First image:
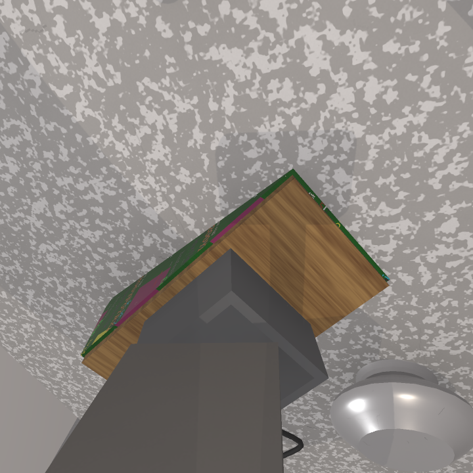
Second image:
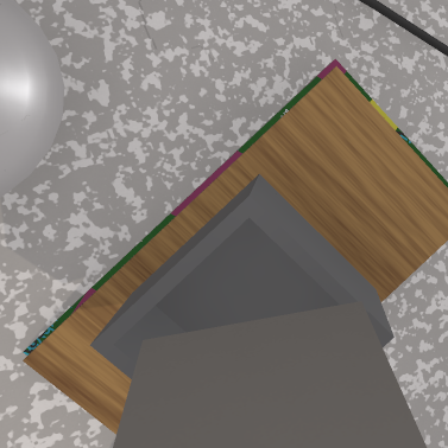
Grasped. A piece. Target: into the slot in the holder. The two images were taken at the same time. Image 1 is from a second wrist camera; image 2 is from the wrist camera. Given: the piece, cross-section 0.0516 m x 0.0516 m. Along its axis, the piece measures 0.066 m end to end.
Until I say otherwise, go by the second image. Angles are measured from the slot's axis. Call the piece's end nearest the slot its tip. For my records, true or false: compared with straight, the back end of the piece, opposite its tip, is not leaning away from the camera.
False
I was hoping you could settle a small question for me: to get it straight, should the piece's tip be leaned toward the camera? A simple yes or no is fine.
No
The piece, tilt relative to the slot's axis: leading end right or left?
left
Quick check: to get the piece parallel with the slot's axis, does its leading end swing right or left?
right
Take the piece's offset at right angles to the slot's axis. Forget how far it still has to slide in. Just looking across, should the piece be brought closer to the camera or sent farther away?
closer
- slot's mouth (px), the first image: (228, 377)
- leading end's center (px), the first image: (209, 404)
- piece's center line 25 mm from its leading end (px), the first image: (196, 465)
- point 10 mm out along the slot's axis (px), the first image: (228, 396)
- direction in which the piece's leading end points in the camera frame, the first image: [0.09, -0.28, 0.96]
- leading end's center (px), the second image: (268, 405)
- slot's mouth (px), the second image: (248, 341)
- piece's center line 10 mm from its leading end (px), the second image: (270, 436)
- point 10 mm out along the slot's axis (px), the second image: (244, 359)
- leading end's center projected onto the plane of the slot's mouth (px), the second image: (272, 363)
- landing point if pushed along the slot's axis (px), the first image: (212, 363)
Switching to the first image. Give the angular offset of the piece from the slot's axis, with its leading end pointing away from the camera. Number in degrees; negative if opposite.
7.6
